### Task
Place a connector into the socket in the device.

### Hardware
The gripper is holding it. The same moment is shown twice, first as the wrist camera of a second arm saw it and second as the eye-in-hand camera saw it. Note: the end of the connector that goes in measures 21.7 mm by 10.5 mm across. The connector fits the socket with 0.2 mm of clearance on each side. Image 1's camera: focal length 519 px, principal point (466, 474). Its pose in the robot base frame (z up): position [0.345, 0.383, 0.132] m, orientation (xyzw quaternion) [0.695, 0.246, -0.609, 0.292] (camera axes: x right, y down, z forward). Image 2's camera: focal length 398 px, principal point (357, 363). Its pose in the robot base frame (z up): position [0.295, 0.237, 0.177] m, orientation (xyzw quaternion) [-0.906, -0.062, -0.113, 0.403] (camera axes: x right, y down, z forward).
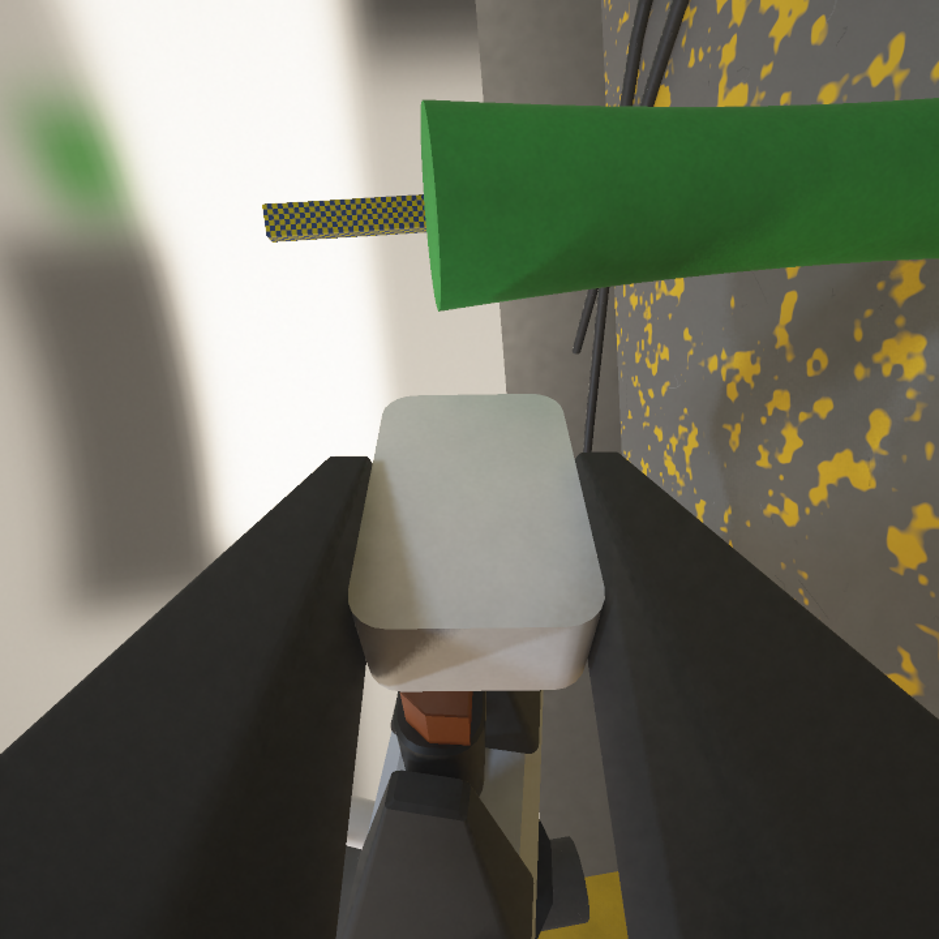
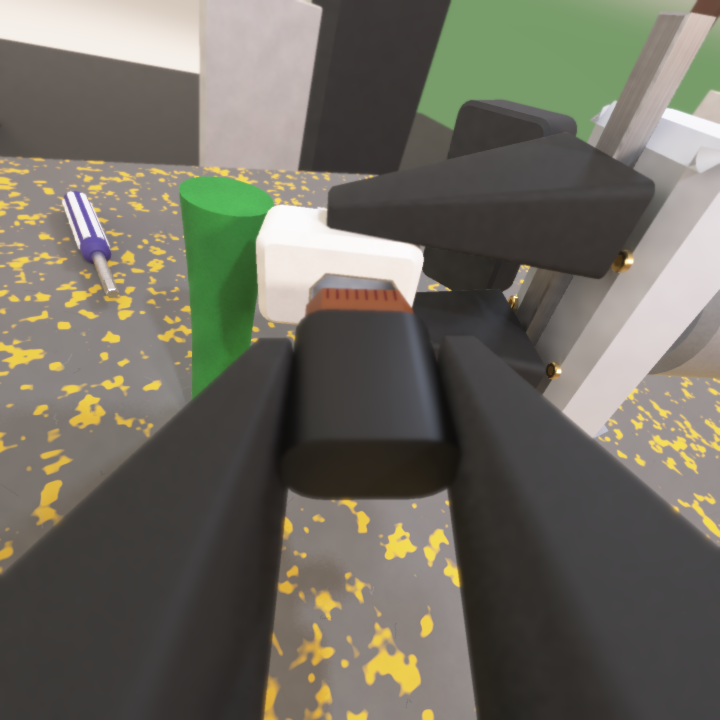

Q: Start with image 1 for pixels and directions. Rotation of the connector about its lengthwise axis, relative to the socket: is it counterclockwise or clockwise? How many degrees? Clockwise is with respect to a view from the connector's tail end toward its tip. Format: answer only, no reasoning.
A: Counterclockwise, 3°
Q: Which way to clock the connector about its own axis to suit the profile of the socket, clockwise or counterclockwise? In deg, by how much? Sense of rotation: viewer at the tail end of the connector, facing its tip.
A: Clockwise, 3°
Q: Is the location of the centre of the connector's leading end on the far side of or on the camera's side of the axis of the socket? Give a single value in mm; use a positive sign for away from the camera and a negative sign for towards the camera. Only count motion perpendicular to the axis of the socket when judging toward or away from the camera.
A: 0.7
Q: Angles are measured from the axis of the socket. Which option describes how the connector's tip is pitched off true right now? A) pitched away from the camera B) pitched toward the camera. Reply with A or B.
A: A
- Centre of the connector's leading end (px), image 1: (439, 646)
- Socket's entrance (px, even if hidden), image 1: (484, 592)
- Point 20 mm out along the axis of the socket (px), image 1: (483, 662)
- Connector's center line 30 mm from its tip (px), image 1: (447, 728)
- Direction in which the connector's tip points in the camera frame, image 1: [-0.02, -0.75, -0.66]
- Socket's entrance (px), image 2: (356, 297)
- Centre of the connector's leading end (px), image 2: (359, 310)
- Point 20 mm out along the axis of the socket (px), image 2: (356, 350)
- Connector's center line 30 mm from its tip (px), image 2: (368, 425)
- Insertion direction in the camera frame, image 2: [-0.01, -0.67, 0.74]
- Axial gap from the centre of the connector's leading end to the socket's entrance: 15.4 mm
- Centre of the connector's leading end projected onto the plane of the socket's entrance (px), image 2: (358, 272)
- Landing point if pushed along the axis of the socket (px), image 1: (433, 590)
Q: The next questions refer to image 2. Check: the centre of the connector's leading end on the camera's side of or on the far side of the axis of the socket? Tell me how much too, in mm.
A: Camera's side, 7.0 mm
